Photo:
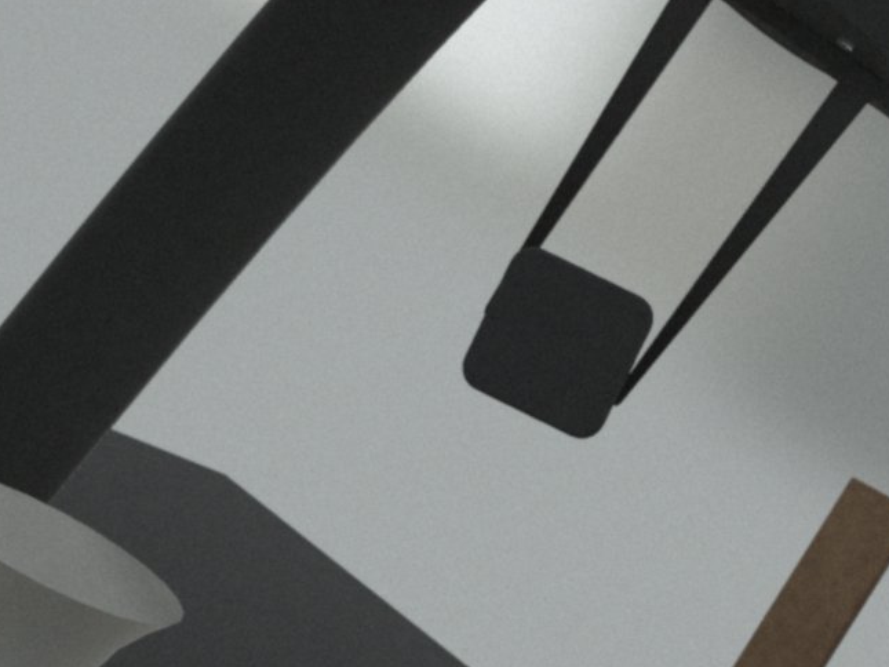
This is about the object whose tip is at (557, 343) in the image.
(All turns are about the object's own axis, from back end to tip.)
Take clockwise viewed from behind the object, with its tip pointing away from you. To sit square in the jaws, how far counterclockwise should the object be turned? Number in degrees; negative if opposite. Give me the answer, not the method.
9
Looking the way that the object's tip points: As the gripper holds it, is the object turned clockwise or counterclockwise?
Clockwise
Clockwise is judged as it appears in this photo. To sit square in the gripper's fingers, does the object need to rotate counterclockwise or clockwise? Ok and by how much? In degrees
9° clockwise
